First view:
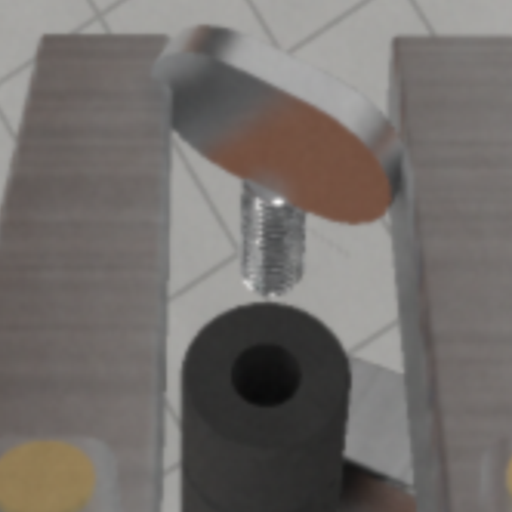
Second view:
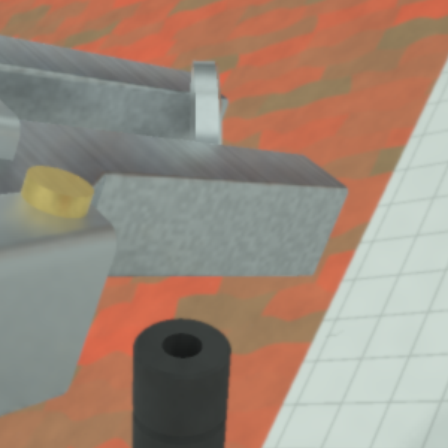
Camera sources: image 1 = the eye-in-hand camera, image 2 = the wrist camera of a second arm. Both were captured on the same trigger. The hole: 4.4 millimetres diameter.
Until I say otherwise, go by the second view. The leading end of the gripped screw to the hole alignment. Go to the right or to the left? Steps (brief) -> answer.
Tip at (198, 264), hole at (182, 345)
Gap along the axis ≈ 10.1 mm
Pushed straight in, it lands at (195, 341)
Its miss has a component of 12.7 px to the right
Scale that way ≈ 9.18 px/mm
Offset = 12.7 / 9.18 = 1.4 mm
Answer: Left
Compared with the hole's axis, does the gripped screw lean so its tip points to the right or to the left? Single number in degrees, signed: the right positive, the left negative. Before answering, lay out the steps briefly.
Tip at (198, 264)
20 mm back along its center line: (206, 88)
If it were straight, that would be at (206, 88)
The difference has a component of 0.0 px to the left
At about 10.6 px/mm, that's 0.0 / 10.6 = 0.0 mm
Its rear end leans asin(0.0 / 20) = 0° that way
Answer: 0
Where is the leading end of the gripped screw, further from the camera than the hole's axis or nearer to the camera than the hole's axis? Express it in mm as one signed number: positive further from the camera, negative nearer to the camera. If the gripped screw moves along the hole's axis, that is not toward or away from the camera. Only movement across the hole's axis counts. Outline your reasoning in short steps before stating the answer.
The second view: tip at (198, 264), hole at (182, 345)
The first view: tip at (271, 269), hole at (266, 375)
Let g be the gap along the axis, d the offset away from the second view's camera, and s the offset to the right in the second view
s ≈ 1.4 mm
In the second view it looks 8.5 mm out along the axis: 0.79 g + 0.61 d = 8.5
In the first view it looks 0.0 mm across the axis (right is positive): -0.87 d + 0.5 s = 0.0
Solving: g = 10.1 mm, d = 0.8 mm
Answer: +0.8
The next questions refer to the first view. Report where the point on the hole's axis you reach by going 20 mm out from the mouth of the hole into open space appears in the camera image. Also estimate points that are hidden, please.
(275, 204)
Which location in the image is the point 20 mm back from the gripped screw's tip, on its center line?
(281, 79)
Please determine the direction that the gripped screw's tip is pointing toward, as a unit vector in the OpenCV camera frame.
[-0.05, 0.66, 0.75]
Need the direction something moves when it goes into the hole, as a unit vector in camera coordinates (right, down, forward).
[-0.05, 0.66, 0.75]
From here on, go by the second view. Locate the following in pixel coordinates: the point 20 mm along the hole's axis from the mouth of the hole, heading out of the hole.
(188, 185)
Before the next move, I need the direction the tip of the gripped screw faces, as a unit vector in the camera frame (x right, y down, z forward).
[-0.04, 0.78, 0.62]
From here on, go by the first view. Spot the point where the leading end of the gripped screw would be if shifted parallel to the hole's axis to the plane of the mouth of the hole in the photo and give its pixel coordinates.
(267, 351)
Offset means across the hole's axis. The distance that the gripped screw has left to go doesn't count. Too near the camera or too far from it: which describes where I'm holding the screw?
Too far from it.
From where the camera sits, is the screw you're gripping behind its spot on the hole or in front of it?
Behind
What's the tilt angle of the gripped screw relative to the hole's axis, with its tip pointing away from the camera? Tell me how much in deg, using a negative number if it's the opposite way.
0
